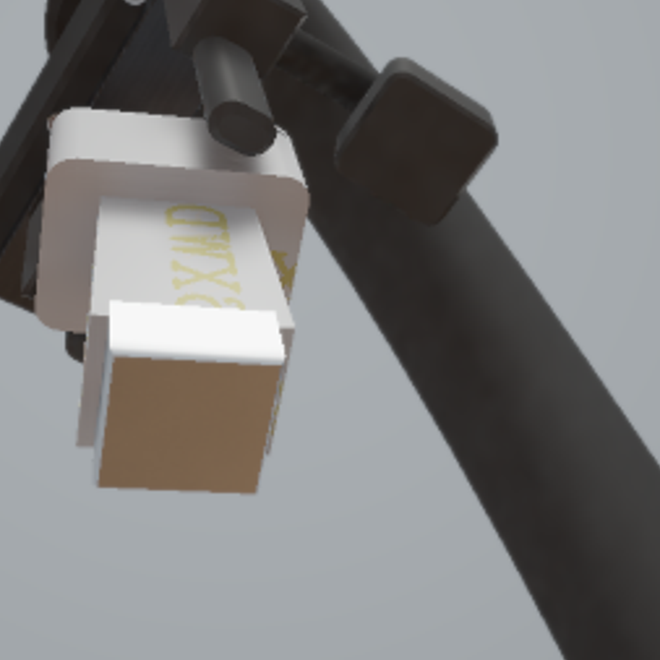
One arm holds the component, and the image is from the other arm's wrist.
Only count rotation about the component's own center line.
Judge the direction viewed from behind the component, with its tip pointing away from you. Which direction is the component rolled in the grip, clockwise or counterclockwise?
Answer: clockwise

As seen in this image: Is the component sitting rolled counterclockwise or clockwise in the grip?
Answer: counterclockwise
